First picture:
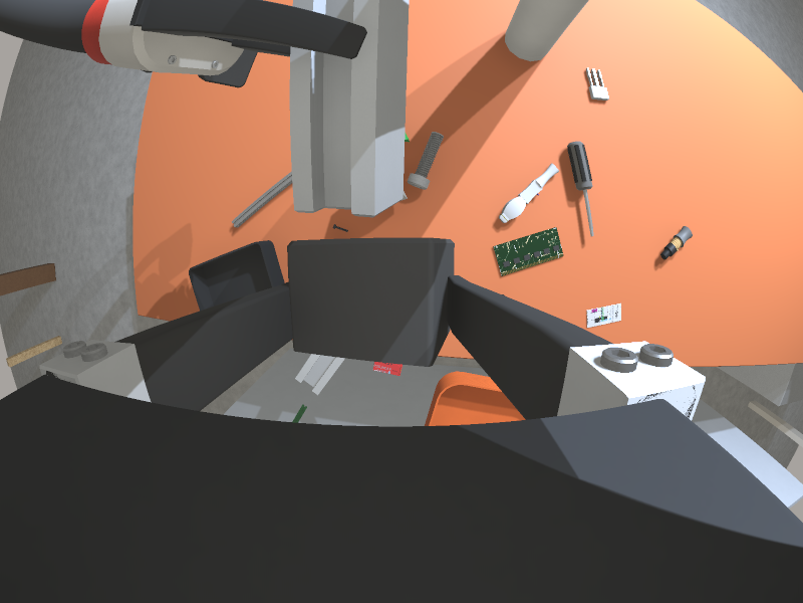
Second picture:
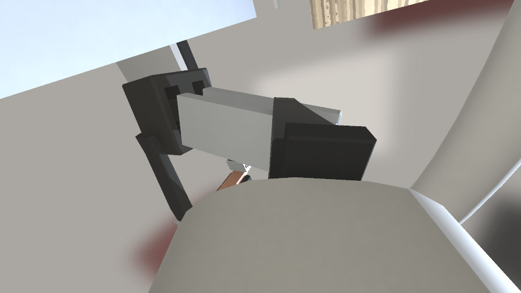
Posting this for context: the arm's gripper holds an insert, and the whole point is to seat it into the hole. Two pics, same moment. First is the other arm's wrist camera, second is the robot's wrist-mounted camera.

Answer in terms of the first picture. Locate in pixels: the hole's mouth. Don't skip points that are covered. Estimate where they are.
[378, 238]
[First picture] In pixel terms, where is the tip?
[351, 205]
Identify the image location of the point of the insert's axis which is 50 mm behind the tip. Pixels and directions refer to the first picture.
[351, 94]
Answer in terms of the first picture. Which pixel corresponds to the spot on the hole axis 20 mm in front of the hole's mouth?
[378, 194]
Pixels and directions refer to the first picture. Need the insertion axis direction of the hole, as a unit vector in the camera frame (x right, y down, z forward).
[0.00, 0.98, 0.18]
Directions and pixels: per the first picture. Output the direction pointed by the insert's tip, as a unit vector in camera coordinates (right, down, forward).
[-0.03, 0.87, 0.49]
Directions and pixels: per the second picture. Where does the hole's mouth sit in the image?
[192, 107]
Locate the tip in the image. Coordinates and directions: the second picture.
[195, 114]
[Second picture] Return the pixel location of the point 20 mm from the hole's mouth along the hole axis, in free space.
[208, 105]
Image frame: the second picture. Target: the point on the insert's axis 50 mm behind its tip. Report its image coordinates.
[253, 128]
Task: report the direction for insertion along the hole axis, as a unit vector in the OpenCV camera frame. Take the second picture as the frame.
[-0.83, -0.02, 0.55]
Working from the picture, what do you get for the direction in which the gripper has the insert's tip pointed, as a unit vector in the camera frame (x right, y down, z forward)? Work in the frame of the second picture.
[-0.91, -0.25, 0.33]
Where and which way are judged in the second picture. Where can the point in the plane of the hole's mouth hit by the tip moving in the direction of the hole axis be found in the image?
[183, 115]
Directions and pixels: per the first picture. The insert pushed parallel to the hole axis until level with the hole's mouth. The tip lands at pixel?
[351, 239]
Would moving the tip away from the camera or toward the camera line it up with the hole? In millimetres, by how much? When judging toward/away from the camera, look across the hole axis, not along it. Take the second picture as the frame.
Away, 10.5 mm
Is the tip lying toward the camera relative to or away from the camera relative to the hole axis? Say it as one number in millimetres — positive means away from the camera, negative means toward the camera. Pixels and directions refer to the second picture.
-10.5
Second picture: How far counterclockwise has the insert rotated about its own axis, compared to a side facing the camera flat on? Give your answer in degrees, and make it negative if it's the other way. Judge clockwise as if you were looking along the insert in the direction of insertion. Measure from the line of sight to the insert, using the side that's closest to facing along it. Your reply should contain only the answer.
+24
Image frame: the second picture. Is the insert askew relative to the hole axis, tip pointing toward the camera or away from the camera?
Toward
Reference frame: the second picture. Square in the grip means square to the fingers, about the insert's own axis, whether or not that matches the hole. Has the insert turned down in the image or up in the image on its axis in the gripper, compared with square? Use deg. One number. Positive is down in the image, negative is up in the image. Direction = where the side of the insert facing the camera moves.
-5
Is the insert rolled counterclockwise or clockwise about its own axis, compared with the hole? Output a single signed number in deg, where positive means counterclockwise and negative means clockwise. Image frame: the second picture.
-1
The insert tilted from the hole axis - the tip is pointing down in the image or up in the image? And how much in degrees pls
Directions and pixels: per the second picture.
Up, 16°
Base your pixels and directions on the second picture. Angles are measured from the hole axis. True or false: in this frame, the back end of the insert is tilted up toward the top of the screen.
False
